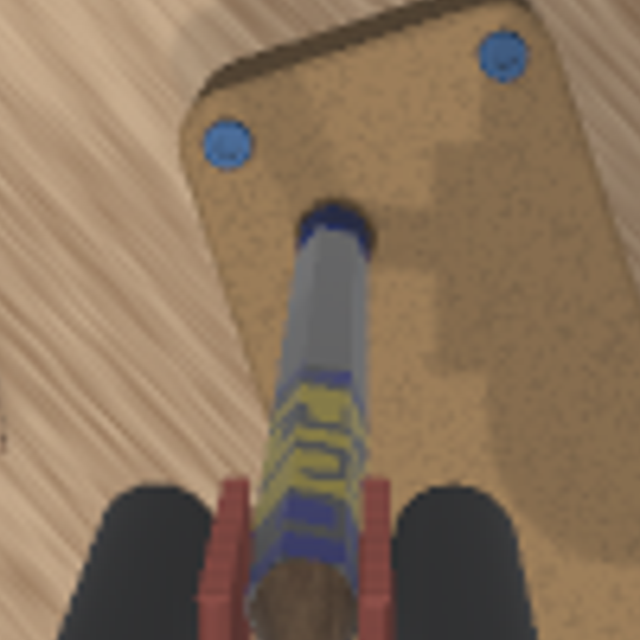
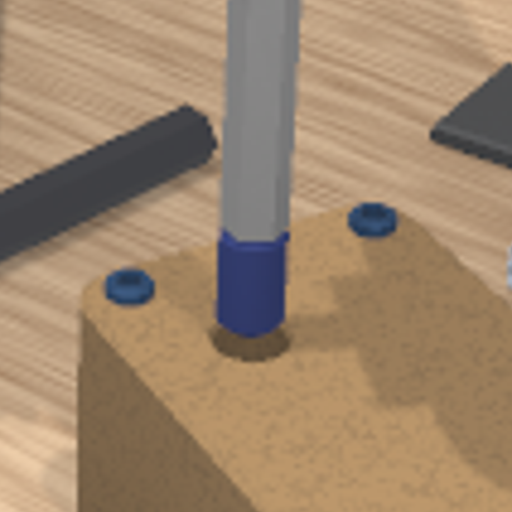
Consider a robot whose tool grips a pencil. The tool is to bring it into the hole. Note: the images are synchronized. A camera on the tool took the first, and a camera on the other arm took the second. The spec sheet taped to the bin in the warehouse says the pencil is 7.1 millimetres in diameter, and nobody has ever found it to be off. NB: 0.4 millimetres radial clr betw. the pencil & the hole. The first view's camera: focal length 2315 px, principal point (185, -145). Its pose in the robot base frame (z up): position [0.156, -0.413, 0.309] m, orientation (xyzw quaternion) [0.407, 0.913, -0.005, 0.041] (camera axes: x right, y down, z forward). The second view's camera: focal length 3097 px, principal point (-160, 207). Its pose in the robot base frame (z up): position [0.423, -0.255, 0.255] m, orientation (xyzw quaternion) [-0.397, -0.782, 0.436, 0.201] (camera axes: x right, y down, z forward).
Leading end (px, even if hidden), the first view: (333, 238)
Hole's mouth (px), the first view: (335, 237)
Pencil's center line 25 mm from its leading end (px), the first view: (329, 289)
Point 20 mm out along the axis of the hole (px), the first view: (332, 277)
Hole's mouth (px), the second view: (250, 337)
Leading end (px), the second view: (249, 323)
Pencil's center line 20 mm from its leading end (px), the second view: (257, 158)
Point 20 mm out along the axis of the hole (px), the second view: (258, 173)
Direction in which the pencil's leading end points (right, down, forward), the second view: [0.03, 0.84, 0.54]
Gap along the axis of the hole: 1.6 mm
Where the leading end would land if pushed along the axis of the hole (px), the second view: (248, 335)
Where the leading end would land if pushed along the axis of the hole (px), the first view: (334, 235)
